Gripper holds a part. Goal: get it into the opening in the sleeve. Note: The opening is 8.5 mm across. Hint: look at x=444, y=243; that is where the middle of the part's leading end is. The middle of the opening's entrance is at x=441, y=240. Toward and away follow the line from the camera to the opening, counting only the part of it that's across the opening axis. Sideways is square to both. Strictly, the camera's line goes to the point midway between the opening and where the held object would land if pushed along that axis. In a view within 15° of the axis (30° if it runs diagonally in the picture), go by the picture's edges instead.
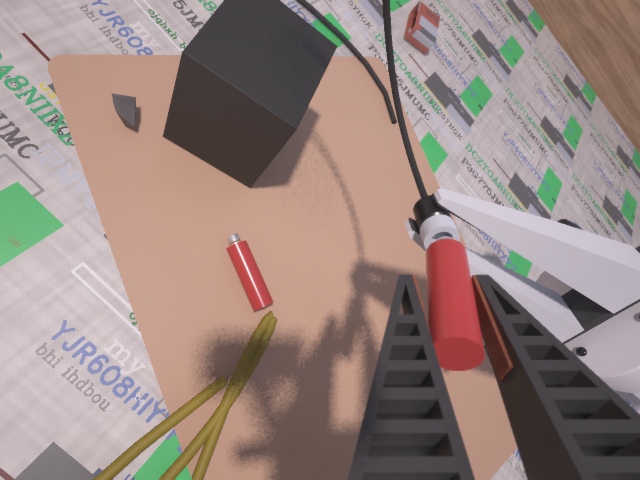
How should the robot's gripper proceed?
Tilt the part's tail end 9 degrees to the right and 9 degrees further from the camera, pivoting on its tip. Move the part 0.1 cm to the left and 0.1 cm further from the camera. Then push it straight in.
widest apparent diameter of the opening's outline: 22 px
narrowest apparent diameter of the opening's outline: 16 px
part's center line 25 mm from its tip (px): x=449, y=287
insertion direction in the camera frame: [0.00, -0.64, 0.77]
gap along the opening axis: 0.4 cm
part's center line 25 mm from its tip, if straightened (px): x=464, y=291
